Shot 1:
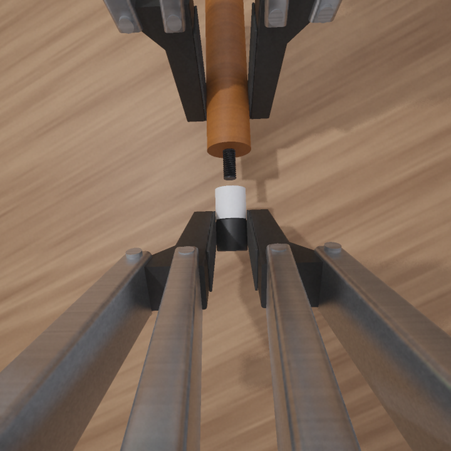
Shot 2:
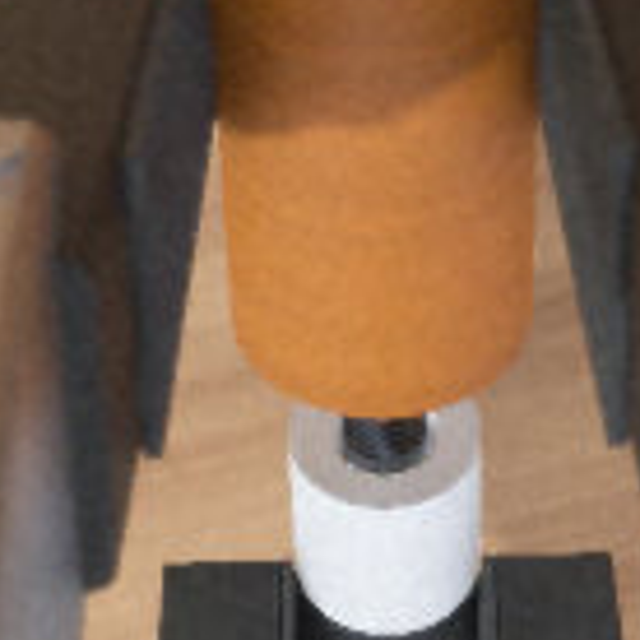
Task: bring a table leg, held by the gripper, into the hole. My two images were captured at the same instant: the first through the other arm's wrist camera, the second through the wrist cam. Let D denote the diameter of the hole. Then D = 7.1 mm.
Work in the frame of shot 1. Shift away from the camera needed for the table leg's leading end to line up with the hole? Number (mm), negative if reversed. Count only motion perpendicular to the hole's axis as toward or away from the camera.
+3.7

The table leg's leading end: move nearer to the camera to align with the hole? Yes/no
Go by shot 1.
no

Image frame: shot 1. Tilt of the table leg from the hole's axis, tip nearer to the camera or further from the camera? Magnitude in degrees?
0°

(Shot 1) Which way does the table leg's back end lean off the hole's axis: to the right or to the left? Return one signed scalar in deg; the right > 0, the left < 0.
0

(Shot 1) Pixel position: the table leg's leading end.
[229, 178]

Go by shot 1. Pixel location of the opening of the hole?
[230, 189]

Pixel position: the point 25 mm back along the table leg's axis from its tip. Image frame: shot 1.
[228, 125]

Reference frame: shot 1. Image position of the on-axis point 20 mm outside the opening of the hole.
[228, 147]

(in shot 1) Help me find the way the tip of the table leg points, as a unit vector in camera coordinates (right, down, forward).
[0.03, 0.99, -0.10]

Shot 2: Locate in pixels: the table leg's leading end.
[384, 435]

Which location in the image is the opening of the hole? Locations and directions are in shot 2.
[384, 431]

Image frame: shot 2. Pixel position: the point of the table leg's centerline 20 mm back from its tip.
[379, 225]

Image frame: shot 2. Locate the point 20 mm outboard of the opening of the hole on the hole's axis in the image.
[379, 229]

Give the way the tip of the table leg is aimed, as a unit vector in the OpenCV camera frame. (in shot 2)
[0.02, 0.82, 0.57]

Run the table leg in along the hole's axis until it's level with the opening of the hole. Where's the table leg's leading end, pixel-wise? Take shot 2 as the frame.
[385, 471]

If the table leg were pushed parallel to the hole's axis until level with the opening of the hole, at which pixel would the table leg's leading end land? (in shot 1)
[230, 187]
